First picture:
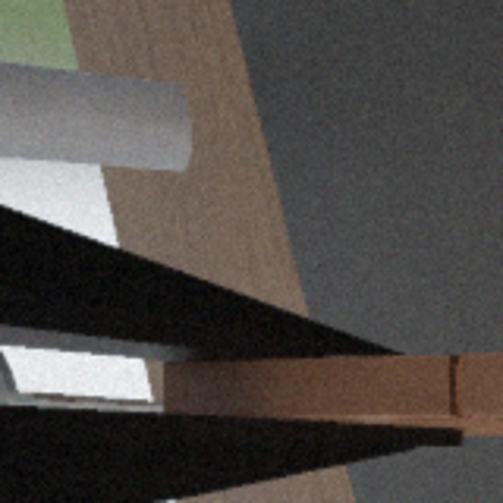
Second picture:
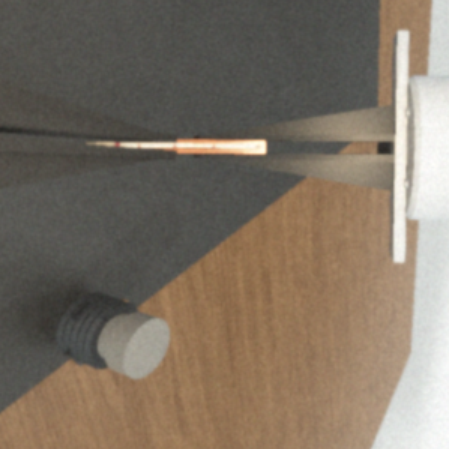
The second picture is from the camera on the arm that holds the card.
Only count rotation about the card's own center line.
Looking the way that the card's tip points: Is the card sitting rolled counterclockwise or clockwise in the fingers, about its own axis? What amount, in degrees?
0.0°
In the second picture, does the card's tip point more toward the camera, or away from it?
away
